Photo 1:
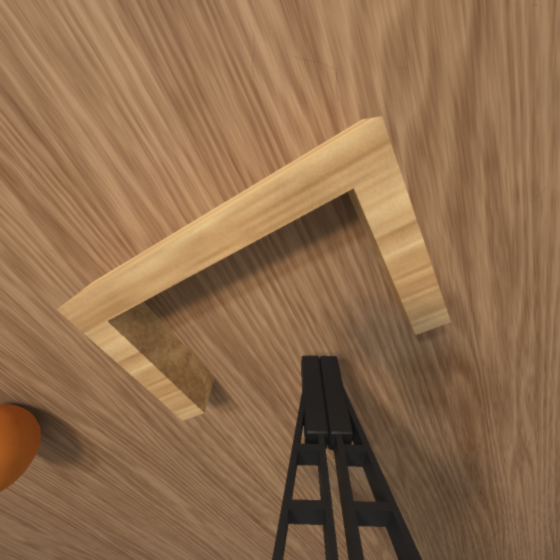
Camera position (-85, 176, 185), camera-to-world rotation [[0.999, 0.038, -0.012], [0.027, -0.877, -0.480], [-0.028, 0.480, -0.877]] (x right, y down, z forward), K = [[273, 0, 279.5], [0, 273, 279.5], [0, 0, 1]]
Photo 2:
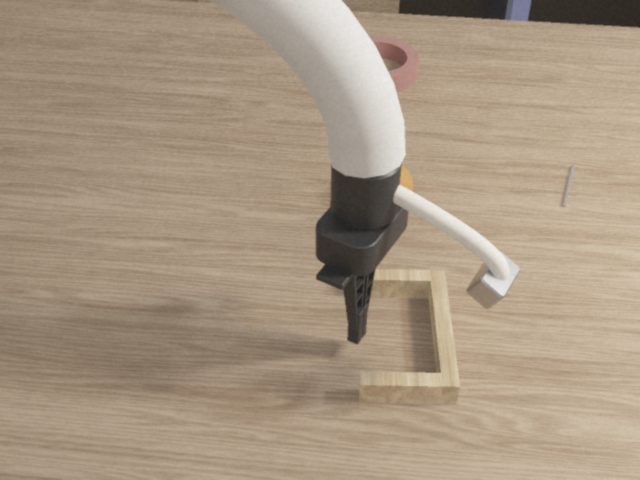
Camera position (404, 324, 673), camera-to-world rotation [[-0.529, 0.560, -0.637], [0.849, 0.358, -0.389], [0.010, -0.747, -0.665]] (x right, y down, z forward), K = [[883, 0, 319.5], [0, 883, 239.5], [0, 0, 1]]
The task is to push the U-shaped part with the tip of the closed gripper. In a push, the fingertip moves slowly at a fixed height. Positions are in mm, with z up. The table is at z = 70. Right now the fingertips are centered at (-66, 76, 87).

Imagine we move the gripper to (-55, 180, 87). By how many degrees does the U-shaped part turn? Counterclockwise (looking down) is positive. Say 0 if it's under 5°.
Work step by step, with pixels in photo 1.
The push goes from (318, 363) to (387, 117).
In photo 1, it goes mostly up.
The center of mass is at (237, 276). Projected to the push's height, it's at (235, 282).
The push's line passes right of the center of mass.
Pushing up, right of the center of mass, turns it counterclockwise.
Answer: 19

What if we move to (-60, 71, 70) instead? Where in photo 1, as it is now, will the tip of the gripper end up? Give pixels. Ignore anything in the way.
(325, 348)

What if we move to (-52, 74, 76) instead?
(342, 352)

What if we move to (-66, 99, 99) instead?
(326, 343)

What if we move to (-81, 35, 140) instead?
(283, 540)
